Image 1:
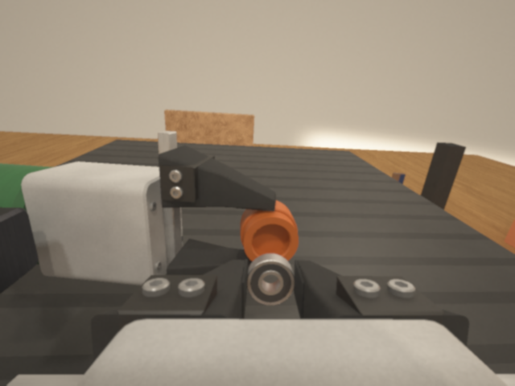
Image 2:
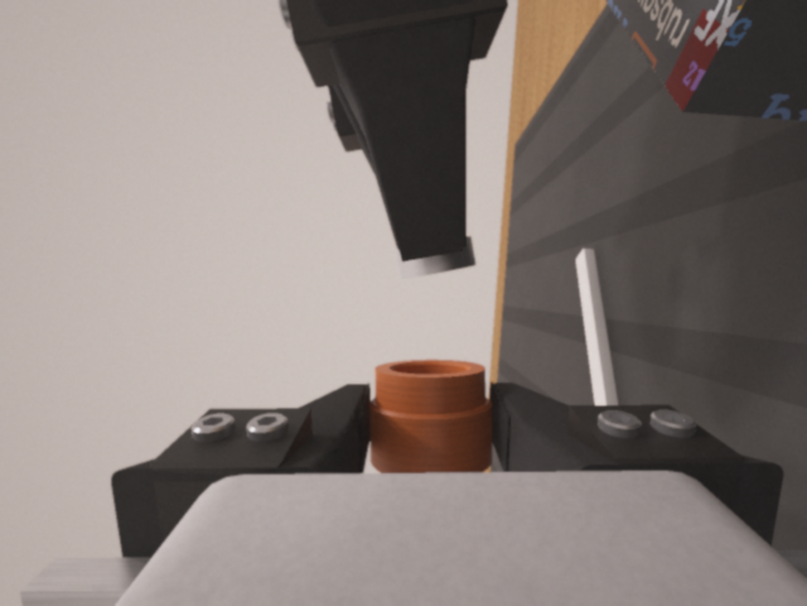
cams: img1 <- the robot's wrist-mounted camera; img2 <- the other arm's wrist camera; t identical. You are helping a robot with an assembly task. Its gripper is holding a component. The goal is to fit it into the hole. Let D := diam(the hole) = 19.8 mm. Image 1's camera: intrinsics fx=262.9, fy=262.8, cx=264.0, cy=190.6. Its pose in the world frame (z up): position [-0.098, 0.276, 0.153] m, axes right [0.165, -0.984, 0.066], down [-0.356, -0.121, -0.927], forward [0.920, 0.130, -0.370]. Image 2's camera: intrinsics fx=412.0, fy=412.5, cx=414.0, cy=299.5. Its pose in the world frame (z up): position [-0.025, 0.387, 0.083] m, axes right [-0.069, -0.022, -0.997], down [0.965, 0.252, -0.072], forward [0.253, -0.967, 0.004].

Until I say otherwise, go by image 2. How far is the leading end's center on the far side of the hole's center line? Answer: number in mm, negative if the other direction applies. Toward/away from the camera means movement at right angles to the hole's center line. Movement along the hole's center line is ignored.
-3

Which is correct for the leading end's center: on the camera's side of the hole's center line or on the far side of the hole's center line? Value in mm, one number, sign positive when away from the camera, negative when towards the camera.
-3

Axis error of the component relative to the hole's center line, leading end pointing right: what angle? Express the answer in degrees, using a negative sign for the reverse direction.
+9.6

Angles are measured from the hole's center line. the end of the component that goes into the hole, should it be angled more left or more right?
left

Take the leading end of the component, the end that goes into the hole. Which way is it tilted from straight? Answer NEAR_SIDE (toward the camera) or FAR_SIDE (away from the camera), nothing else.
FAR_SIDE
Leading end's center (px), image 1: (270, 275)
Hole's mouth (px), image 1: (271, 242)
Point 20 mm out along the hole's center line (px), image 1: (276, 264)
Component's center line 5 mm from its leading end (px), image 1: (270, 280)
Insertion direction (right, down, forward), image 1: [-0.10, -0.30, 0.95]
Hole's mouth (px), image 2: (429, 367)
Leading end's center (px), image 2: (438, 271)
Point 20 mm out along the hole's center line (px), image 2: (428, 290)
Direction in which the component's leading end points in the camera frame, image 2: [0.18, 0.98, 0.09]
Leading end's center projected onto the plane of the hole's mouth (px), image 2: (439, 369)
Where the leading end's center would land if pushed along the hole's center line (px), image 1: (264, 246)

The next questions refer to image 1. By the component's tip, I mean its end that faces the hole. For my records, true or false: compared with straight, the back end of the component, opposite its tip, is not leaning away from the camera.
True

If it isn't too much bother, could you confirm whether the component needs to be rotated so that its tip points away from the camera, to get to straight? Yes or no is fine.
No
